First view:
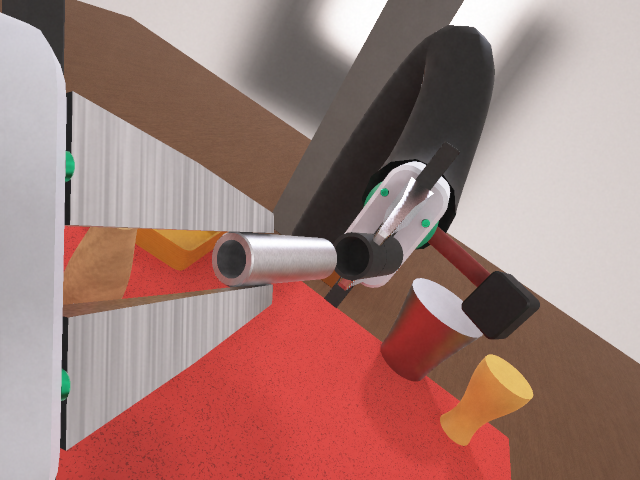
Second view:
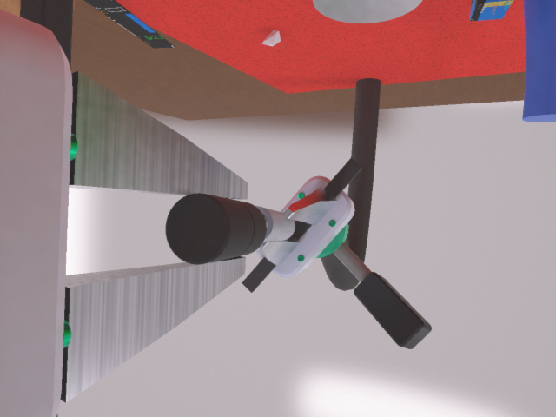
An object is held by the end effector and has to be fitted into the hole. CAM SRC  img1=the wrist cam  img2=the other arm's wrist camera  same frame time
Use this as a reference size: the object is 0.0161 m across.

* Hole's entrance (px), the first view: [351, 256]
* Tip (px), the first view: [318, 258]
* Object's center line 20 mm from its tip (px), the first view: [289, 258]
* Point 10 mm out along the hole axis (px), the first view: [340, 256]
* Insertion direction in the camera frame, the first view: [0.52, 0.01, 0.86]
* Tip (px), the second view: [255, 223]
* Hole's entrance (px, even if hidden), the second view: [240, 228]
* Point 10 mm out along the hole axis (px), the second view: [249, 228]
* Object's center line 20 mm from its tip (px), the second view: [267, 225]
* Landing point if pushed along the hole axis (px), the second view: [237, 223]
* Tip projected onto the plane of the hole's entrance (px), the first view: [346, 257]
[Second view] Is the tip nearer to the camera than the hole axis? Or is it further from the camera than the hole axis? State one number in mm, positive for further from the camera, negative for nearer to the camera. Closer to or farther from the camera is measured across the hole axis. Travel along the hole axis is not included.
1.4
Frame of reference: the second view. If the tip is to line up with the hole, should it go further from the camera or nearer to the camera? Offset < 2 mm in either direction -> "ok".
ok
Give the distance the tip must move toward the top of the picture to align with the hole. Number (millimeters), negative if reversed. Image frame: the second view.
-2.0
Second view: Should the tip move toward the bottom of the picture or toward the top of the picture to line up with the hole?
Down
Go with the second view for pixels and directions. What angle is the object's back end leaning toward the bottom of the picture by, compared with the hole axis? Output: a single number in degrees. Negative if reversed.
1
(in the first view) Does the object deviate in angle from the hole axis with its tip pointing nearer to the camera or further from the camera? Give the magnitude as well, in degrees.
1° further
